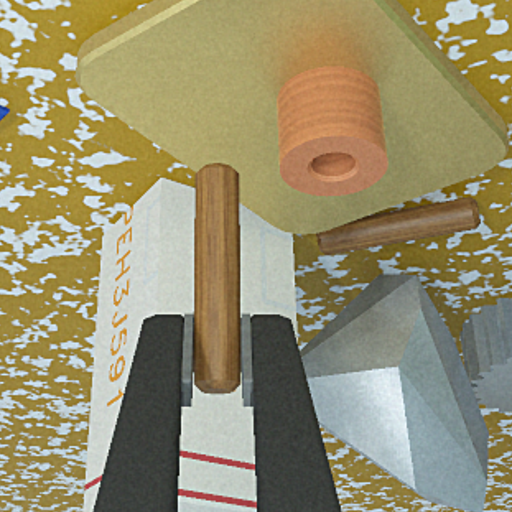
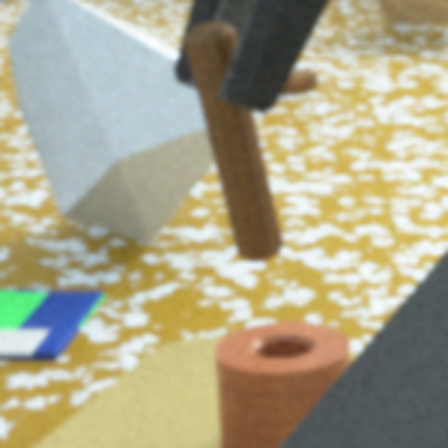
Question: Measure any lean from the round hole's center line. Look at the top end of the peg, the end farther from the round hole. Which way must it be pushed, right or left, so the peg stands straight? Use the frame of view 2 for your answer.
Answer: Right
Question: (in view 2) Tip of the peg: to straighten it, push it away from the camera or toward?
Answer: Toward
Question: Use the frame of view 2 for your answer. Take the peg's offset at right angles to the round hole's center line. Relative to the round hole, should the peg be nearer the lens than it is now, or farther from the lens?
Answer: Nearer
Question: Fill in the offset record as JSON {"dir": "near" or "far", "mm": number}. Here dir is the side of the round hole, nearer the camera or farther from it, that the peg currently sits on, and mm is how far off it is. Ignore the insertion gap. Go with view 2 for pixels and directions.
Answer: {"dir": "far", "mm": 22}
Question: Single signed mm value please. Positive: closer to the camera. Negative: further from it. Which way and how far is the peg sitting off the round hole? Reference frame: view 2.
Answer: -22
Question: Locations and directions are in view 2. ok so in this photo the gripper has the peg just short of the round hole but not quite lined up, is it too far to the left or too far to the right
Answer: too far to the left
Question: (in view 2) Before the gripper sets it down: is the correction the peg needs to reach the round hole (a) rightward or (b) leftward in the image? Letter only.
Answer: a
